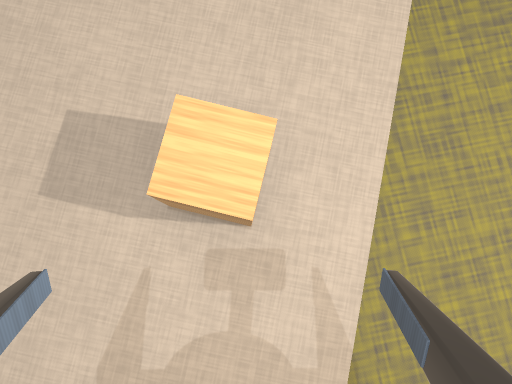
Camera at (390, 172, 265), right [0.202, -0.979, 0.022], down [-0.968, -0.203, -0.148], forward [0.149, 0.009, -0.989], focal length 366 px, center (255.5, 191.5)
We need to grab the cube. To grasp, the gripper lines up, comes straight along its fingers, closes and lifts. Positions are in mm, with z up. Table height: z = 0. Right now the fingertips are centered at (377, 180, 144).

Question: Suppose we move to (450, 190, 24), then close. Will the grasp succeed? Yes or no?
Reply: Yes

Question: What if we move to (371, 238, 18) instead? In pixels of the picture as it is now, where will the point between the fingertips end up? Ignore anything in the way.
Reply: (144, 253)

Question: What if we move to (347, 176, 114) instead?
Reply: (215, 352)
